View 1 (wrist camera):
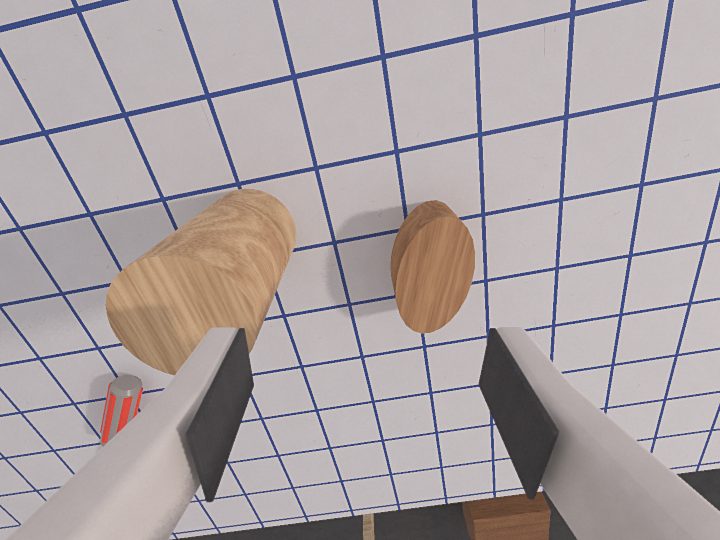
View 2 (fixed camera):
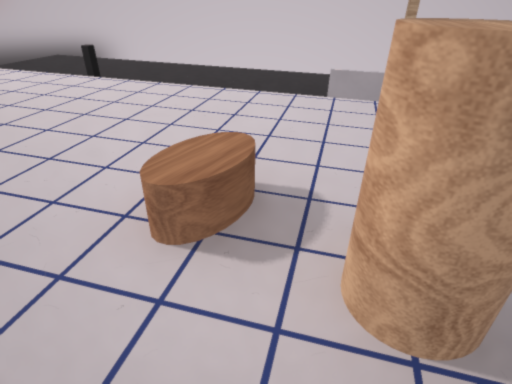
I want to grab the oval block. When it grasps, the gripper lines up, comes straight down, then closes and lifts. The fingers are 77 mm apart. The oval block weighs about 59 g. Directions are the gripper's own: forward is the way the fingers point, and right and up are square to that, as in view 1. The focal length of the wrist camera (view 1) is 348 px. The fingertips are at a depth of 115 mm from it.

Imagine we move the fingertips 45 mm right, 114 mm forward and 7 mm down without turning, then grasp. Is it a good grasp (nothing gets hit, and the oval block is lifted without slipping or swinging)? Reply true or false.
true
